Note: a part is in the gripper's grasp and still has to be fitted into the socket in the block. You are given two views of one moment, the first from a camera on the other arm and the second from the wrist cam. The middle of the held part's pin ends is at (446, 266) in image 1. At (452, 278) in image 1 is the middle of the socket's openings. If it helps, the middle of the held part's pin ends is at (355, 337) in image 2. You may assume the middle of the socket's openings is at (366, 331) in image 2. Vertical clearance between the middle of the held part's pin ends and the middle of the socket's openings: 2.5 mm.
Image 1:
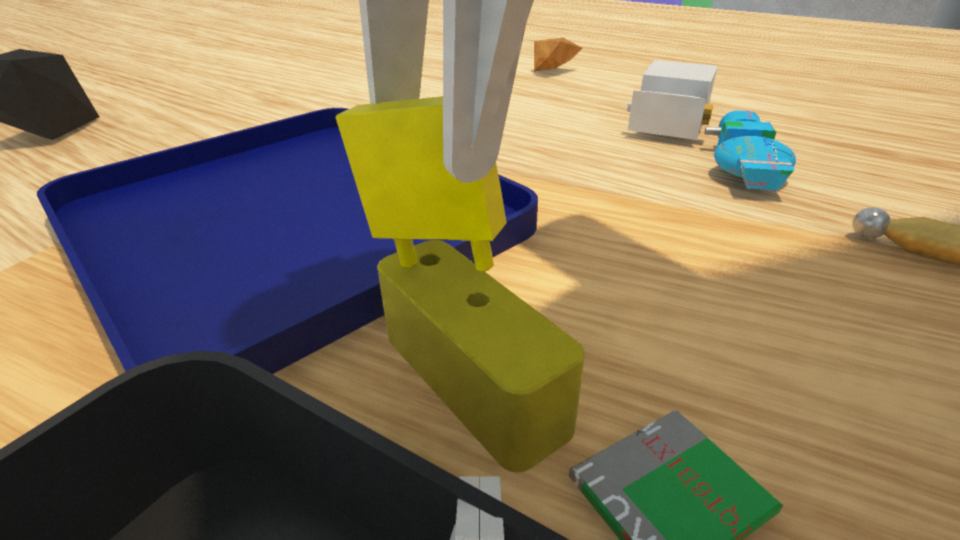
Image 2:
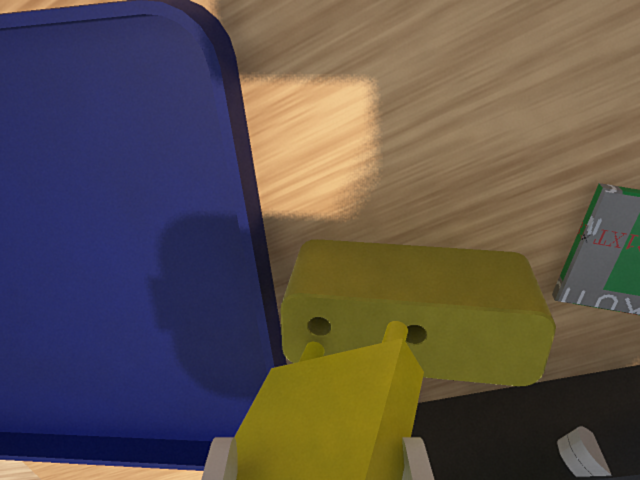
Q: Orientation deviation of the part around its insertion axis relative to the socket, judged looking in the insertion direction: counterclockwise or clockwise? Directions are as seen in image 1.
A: counterclockwise

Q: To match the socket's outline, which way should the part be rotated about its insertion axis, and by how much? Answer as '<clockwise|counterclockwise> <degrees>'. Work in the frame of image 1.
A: clockwise 31

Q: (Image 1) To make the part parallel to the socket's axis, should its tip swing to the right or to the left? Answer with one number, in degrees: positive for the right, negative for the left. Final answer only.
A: -9

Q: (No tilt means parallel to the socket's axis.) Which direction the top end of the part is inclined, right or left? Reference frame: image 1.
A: It is inclined to the left.

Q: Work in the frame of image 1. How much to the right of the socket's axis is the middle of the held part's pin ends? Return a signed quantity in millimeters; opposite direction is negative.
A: -1

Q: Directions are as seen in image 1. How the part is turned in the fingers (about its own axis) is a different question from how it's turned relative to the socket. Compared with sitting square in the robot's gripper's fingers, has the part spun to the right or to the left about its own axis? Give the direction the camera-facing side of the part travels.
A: Right

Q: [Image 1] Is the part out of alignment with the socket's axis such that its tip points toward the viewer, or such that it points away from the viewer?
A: Toward

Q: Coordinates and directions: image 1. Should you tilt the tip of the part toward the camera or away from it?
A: away

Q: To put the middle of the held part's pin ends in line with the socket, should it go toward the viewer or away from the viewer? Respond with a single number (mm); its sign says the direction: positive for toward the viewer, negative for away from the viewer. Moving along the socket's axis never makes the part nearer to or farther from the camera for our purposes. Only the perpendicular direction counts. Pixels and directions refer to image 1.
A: 2
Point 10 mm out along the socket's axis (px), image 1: (450, 244)
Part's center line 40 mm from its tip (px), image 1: (407, 105)
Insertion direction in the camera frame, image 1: [0.02, 0.82, 0.57]
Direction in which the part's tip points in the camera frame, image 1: [0.18, 0.86, 0.48]
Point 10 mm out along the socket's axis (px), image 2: (363, 361)
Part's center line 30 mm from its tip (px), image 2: (311, 451)
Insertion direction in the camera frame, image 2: [0.13, -0.48, 0.87]
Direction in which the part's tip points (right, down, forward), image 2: [0.31, -0.51, 0.80]
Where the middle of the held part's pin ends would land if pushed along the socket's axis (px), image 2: (356, 330)
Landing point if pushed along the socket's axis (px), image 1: (446, 274)

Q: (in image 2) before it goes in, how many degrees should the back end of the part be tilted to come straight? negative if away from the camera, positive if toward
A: +4°
